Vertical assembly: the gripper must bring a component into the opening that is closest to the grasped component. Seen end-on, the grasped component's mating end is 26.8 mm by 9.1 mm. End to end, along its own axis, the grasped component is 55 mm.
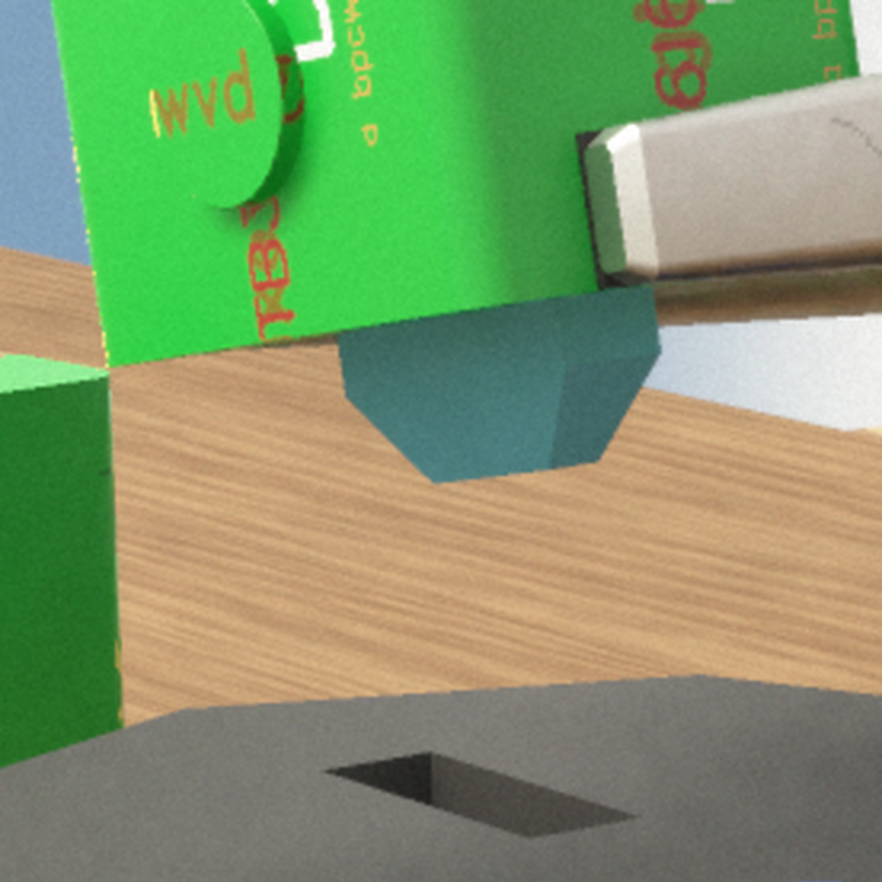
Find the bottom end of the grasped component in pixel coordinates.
(515, 473)

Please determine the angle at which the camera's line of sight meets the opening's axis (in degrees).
77°

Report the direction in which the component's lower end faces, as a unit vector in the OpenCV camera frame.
[0.15, 0.99, 0.09]

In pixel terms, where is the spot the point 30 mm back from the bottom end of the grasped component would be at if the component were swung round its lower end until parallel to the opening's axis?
(506, 67)

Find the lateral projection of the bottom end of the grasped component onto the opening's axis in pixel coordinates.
(471, 476)

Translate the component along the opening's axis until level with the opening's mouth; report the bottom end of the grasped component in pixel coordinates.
(521, 789)

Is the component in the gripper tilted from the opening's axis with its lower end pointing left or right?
Right

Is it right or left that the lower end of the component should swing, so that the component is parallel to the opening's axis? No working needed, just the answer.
Left

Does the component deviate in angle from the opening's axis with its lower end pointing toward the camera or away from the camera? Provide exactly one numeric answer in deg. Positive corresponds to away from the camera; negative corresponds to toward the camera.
-9

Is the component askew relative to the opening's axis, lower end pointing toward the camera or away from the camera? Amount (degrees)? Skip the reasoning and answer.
Toward, 9°

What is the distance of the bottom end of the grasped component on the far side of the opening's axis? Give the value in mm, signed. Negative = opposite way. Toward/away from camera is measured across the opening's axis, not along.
1

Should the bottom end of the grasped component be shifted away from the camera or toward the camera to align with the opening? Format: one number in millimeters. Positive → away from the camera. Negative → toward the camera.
-1

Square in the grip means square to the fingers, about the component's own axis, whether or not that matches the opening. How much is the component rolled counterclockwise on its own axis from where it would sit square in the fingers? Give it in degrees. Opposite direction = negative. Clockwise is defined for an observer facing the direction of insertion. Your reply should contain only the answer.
8

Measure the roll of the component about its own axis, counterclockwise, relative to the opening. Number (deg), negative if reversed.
4
